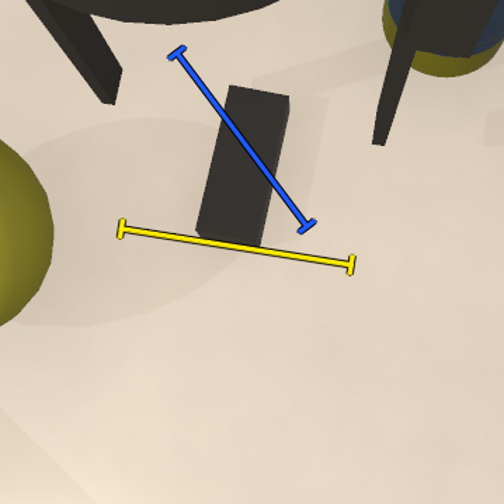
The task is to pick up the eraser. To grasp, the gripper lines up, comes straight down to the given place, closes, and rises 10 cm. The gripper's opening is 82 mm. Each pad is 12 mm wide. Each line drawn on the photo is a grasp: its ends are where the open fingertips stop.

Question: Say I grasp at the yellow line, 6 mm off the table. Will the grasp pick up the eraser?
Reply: Yes
